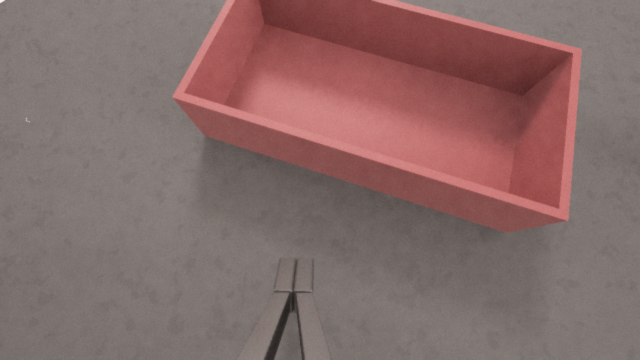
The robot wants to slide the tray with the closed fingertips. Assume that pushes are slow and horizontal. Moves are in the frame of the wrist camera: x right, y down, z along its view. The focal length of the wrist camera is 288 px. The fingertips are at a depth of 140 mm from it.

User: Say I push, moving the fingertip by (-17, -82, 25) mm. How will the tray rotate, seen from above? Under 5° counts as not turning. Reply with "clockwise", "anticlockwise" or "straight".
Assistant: clockwise

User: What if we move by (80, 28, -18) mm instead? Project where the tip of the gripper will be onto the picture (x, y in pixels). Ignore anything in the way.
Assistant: (483, 347)

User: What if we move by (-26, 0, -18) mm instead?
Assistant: (231, 281)

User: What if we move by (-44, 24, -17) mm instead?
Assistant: (190, 335)

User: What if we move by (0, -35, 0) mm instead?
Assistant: (296, 195)
